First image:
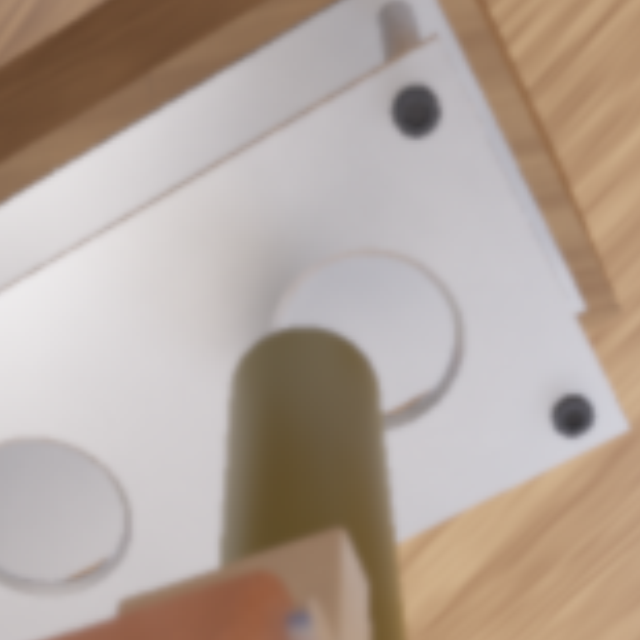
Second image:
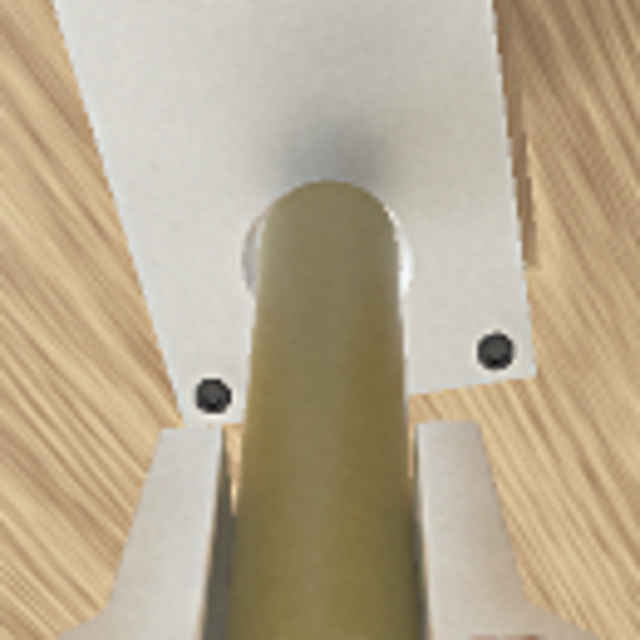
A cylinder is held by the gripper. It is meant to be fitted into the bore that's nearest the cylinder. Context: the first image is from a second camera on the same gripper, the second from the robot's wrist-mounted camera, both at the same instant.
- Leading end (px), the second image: x=329, y=245
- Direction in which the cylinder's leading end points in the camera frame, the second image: [-0.03, -0.65, 0.76]
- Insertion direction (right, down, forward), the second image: [-0.03, -0.65, 0.76]

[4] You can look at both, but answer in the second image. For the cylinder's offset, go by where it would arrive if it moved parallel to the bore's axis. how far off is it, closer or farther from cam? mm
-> closer, 8 mm

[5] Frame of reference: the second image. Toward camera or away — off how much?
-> 8 mm toward the camera.
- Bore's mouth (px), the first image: x=367, y=344
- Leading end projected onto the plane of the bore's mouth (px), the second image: x=329, y=210
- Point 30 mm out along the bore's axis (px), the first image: x=379, y=461

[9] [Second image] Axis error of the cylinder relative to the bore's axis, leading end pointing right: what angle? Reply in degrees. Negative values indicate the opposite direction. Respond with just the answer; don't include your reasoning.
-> 0

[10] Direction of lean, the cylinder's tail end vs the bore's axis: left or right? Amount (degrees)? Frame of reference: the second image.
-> 0°
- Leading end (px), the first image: x=304, y=398
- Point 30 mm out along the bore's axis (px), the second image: x=325, y=380
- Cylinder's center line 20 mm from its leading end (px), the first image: x=306, y=480
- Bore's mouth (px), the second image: x=327, y=264
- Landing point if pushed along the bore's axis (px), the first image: x=304, y=361
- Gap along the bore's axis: 10 mm

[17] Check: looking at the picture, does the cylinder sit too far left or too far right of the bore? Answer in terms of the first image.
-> Too far left

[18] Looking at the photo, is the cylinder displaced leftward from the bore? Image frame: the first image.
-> Yes
